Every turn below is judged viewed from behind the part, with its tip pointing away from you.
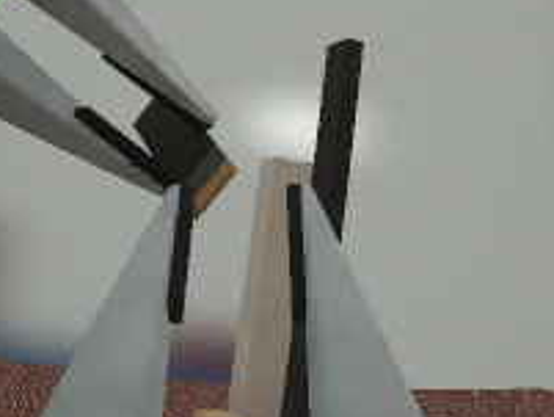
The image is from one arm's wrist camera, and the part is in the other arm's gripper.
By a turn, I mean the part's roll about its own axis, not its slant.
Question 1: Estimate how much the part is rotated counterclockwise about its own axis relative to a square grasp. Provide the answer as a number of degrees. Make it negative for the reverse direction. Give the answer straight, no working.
12
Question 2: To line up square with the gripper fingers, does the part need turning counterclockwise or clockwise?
clockwise
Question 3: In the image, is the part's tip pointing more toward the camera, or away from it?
toward
